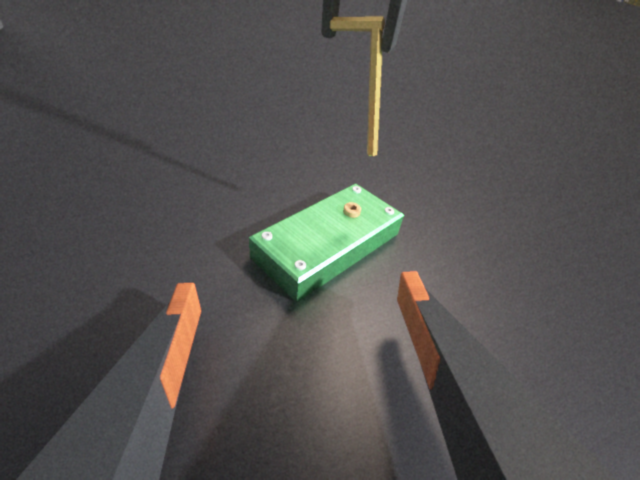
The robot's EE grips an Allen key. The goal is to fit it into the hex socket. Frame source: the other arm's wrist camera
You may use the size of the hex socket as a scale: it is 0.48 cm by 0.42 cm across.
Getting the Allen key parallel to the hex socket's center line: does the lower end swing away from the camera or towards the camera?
Away
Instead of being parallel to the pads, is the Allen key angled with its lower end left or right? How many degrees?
Right, 11 deg
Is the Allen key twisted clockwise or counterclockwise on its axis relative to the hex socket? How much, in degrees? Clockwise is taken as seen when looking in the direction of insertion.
Can't tell exactly from this view: probably between 13 deg counterclockwise and 55 deg counterclockwise. A closer look or another angle would help.
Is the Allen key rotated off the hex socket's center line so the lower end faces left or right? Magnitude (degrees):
Right, 10 deg
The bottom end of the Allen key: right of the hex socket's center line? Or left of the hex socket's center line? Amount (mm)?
Right, 3.5 mm
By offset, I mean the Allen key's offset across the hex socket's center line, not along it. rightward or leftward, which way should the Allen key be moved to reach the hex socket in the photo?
leftward
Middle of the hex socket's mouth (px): (352, 207)
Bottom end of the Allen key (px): (372, 154)
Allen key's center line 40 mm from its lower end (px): (376, 48)
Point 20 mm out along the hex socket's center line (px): (359, 171)
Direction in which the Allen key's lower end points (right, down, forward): [0.05, 0.81, 0.58]
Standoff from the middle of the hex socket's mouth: 29.0 mm
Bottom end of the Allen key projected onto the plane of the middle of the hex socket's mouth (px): (359, 208)
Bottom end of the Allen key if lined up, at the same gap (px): (363, 153)
